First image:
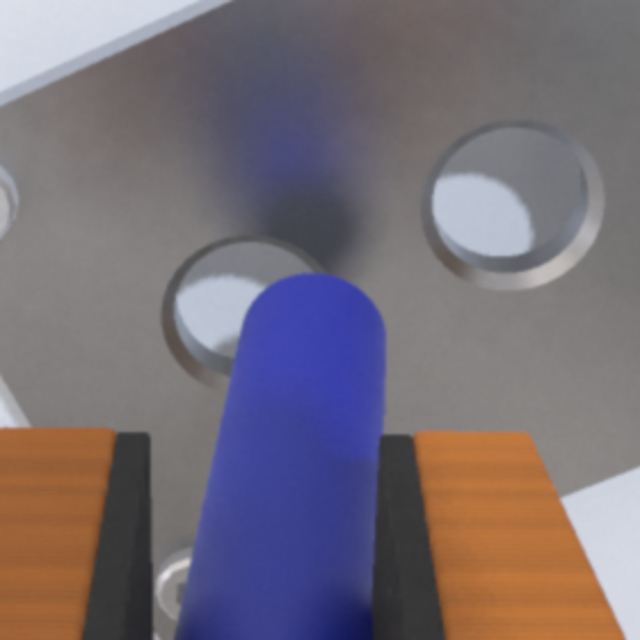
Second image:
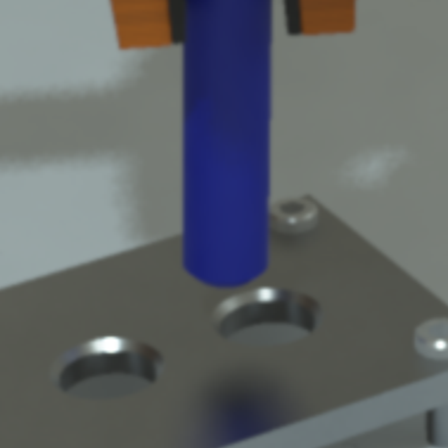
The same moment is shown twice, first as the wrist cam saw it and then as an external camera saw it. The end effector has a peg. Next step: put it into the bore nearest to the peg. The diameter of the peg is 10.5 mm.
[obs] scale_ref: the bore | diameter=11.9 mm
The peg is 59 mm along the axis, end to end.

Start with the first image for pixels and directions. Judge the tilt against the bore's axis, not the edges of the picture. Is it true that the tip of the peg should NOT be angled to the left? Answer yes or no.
no

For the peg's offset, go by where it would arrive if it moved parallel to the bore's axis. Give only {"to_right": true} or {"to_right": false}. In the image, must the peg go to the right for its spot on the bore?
{"to_right": false}

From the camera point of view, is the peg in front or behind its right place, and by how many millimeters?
In front, 3 mm

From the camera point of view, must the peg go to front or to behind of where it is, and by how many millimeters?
To behind, 3 mm

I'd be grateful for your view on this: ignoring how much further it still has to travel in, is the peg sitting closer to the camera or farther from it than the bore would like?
closer
